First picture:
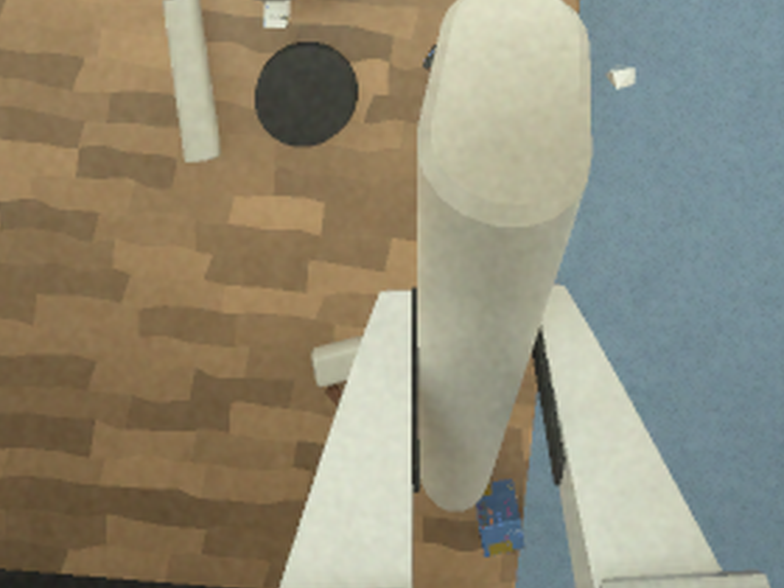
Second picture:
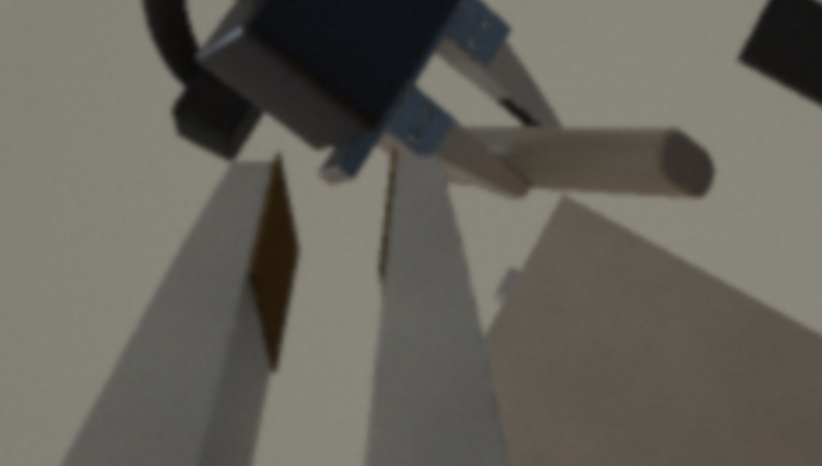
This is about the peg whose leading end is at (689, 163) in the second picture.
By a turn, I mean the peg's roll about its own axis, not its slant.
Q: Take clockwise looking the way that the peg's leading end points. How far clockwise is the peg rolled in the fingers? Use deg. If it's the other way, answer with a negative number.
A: 12

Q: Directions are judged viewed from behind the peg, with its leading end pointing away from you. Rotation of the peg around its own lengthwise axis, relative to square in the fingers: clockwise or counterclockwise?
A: clockwise

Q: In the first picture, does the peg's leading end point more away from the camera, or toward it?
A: away

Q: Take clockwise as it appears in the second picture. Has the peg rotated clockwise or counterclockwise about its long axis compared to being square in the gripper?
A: counterclockwise

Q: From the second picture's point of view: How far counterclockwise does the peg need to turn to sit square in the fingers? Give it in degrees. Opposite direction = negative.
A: -12
